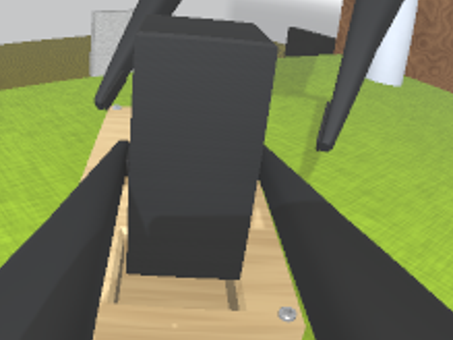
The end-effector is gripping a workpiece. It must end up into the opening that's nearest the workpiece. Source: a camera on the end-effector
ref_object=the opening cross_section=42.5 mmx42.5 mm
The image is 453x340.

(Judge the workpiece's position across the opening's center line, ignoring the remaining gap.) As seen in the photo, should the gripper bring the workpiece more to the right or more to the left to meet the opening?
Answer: It should bring it more to the left.

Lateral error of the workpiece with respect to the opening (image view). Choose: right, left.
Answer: Right
